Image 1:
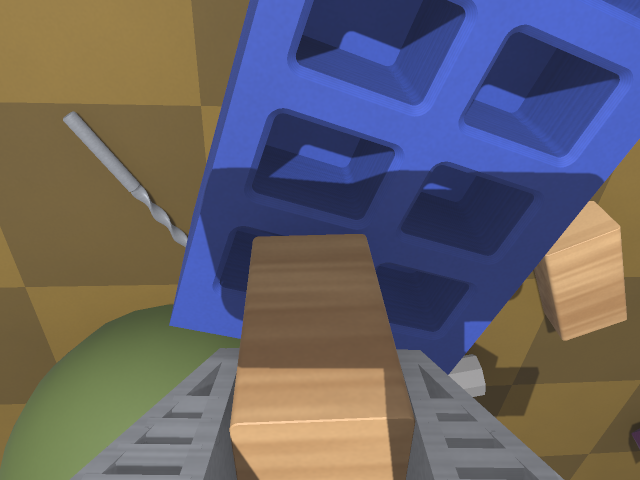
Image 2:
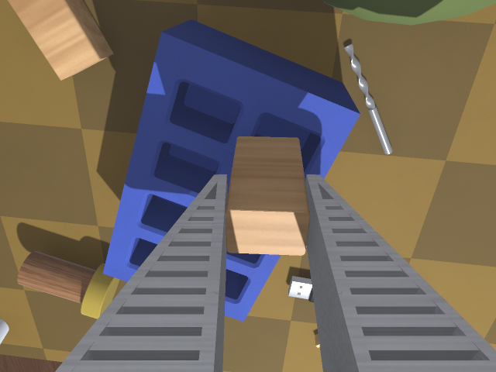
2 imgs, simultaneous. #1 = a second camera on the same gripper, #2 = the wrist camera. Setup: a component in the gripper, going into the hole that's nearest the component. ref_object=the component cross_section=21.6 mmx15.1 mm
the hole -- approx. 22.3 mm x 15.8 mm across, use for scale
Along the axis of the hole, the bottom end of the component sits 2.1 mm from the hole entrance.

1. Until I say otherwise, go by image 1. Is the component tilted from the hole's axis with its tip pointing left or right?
right

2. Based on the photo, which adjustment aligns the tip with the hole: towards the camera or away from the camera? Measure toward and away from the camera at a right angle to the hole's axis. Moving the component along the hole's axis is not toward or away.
away

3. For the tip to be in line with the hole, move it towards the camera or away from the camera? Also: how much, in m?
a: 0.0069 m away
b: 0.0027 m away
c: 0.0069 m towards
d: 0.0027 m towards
b

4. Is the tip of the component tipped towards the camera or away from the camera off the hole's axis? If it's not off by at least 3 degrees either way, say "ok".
away

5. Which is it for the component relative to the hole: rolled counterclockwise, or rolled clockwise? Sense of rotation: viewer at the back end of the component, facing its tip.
counterclockwise

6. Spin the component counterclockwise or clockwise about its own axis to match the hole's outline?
clockwise

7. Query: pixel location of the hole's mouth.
[281, 274]

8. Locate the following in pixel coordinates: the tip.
[310, 268]

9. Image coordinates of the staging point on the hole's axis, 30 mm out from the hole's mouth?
[286, 400]

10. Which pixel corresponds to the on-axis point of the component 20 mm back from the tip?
[314, 338]

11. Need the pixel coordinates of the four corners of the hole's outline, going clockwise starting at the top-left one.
[237, 230], [346, 257], [318, 311], [217, 290]

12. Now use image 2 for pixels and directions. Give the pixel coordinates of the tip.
[267, 156]

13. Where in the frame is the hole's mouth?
[284, 146]

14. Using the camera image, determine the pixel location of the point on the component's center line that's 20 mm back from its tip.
[266, 187]

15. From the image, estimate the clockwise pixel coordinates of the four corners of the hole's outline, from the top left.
[263, 114], [322, 138], [303, 176], [246, 154]

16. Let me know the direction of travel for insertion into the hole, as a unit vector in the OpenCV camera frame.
[0.10, -0.49, 0.87]

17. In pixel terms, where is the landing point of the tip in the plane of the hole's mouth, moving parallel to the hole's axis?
[267, 153]

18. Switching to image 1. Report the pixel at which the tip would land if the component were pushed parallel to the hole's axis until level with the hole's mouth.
[309, 261]

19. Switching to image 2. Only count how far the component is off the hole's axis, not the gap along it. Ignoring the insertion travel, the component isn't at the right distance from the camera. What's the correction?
Bring it closer to the camera.

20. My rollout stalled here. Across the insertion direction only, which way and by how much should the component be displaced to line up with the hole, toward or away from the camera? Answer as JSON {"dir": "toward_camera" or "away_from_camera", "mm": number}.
{"dir": "toward_camera", "mm": 3.0}
